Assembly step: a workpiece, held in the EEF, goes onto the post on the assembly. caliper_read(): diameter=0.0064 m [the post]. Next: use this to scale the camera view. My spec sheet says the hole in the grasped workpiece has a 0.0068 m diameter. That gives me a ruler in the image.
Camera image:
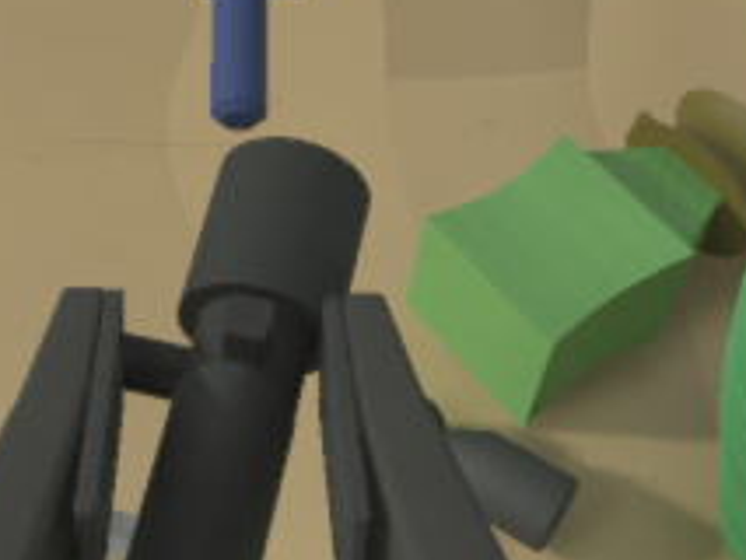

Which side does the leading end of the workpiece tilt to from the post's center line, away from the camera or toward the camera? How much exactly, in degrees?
Away, 7°
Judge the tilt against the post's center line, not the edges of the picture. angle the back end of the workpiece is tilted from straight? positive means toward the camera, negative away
+7°
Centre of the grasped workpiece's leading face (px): (295, 184)
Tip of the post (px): (239, 121)
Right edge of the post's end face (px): (258, 121)
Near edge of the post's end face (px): (239, 111)
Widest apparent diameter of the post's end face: 37 px
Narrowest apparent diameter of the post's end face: 20 px
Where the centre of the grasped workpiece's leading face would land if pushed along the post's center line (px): (294, 120)
